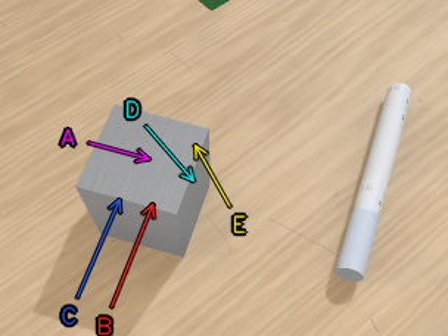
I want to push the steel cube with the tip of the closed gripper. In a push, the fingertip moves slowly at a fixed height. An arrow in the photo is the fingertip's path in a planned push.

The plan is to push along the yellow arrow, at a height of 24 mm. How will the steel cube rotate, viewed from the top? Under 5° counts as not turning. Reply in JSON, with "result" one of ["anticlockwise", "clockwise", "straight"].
{"result": "anticlockwise"}
